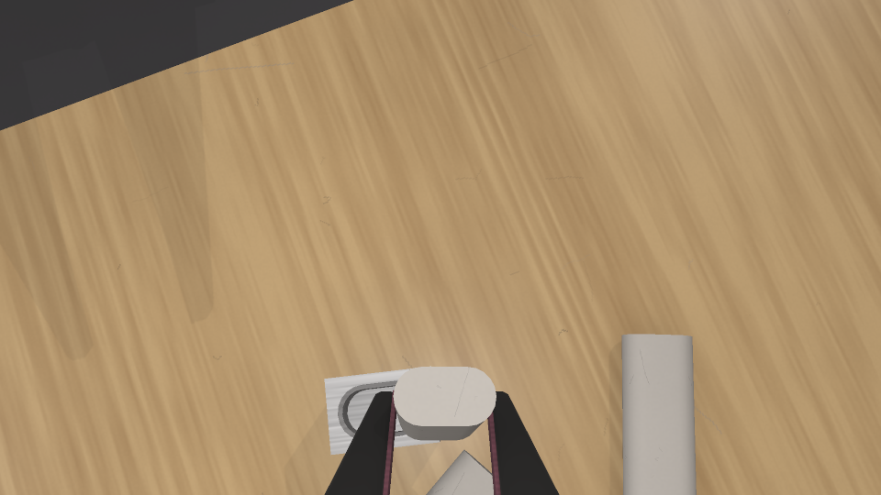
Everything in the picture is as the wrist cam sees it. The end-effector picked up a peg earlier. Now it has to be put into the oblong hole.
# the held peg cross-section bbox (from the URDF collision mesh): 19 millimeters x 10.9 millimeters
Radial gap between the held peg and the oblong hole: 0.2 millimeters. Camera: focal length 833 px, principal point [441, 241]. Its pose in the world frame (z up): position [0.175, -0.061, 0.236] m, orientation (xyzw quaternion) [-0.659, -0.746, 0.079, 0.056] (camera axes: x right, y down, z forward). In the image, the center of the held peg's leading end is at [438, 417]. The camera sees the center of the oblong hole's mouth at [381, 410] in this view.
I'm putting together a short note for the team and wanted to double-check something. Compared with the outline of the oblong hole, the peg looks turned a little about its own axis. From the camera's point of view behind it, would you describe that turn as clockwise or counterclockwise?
Clockwise

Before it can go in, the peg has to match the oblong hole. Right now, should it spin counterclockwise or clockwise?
counterclockwise

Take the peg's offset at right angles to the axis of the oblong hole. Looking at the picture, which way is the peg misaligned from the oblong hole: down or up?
Down

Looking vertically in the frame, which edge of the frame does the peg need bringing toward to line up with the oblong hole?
The top edge

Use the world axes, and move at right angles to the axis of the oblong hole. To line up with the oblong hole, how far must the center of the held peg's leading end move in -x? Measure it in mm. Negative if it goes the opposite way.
0

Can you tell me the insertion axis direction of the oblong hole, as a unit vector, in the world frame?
[0.00, 0.00, -1.00]

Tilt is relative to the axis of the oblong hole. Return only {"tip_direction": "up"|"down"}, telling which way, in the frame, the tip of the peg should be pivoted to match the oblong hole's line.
{"tip_direction": "up"}

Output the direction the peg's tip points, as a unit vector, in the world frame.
[0.10, -0.04, -0.99]

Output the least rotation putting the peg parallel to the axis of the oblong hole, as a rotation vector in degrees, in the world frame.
[2, 6, 0]

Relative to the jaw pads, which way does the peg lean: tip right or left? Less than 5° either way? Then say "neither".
neither

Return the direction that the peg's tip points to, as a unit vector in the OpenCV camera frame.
[-0.03, 0.28, 0.96]

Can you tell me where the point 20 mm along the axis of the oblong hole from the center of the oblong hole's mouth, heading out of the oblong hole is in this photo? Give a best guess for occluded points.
[373, 410]

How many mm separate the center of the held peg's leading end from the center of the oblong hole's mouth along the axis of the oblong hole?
Can't tell exactly from nearly end-on: about 0 to 17 mm. A look from the side would help.

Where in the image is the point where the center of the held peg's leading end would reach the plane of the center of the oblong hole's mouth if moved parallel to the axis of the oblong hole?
[438, 416]

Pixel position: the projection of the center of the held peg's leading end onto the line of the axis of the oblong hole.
[380, 410]

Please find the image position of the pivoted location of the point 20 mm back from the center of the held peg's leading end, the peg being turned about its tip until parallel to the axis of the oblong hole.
[436, 418]
